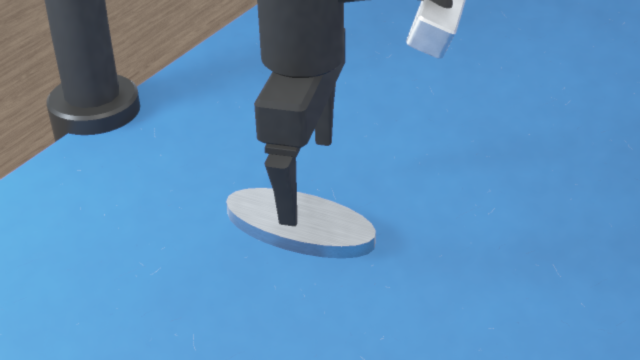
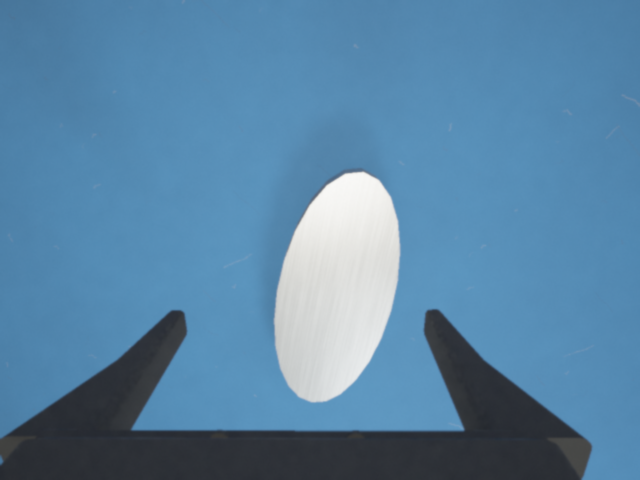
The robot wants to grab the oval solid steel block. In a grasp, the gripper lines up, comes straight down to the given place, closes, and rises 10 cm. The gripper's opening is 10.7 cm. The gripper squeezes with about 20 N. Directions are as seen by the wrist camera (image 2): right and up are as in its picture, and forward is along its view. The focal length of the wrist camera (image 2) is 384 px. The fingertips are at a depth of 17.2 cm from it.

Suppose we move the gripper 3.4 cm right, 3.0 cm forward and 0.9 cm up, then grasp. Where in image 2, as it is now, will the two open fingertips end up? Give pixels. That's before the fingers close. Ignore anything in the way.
[269, 293] and [473, 292]

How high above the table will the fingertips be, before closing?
0.7 cm

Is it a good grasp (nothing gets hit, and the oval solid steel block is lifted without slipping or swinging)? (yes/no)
yes

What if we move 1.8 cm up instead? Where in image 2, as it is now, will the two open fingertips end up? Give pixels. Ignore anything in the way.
[186, 283] and [424, 282]

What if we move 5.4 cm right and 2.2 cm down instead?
[305, 371] and [545, 371]
